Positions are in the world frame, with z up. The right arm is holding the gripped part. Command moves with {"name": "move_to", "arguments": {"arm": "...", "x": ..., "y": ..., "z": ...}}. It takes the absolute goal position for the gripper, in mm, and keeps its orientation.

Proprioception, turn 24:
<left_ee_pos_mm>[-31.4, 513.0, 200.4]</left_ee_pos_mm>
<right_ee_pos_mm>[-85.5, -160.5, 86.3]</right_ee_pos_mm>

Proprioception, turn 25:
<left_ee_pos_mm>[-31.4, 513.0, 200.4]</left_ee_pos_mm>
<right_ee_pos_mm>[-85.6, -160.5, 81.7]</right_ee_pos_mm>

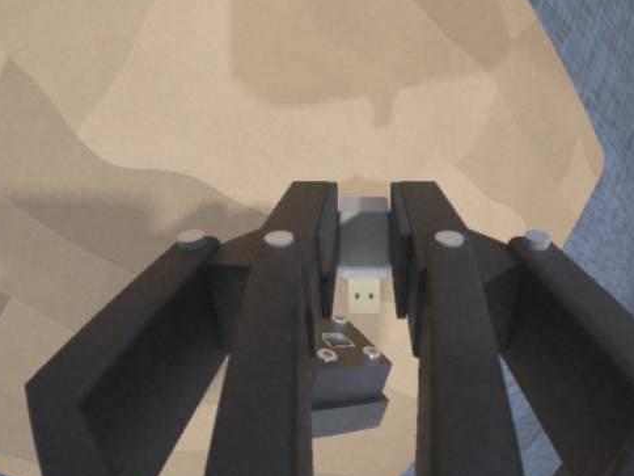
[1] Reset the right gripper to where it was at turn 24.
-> {"name": "move_to", "arguments": {"arm": "right", "x": -85.5, "y": -160.5, "z": 86.3}}

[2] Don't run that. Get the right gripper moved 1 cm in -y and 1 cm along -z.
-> {"name": "move_to", "arguments": {"arm": "right", "x": -85.6, "y": -170.5, "z": 71.7}}
